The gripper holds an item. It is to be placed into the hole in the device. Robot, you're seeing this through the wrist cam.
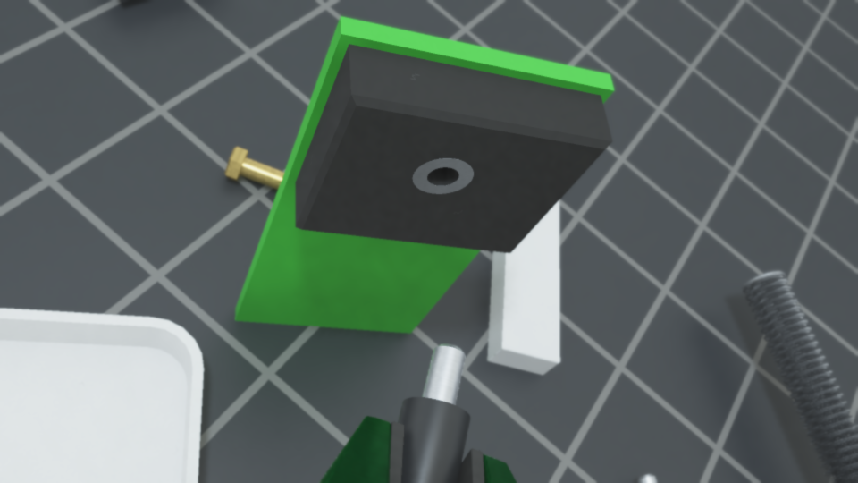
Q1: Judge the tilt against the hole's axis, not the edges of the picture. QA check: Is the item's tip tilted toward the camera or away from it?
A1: The tip is tilted 2.3° away from the camera.
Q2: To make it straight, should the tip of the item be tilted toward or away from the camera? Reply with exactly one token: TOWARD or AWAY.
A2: TOWARD
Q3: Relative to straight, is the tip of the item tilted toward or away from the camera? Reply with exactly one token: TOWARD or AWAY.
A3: AWAY
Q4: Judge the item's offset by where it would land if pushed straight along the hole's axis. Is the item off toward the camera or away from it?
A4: away
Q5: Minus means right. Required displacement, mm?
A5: -2 mm
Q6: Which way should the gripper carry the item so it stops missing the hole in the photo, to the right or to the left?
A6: It should carry it to the right.
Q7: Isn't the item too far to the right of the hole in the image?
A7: No
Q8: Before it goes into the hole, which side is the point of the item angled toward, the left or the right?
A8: It's angled toward the right.
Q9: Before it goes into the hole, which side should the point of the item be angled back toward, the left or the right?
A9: It should be angled back toward the left.
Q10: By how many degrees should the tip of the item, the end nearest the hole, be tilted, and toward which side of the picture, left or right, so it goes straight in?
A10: 17.7° to the left
